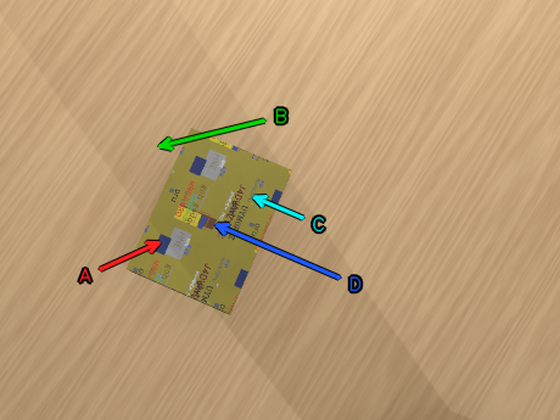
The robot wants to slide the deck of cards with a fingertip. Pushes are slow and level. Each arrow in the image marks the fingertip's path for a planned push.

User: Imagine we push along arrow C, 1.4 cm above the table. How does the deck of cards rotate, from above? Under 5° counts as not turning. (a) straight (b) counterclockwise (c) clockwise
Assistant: b
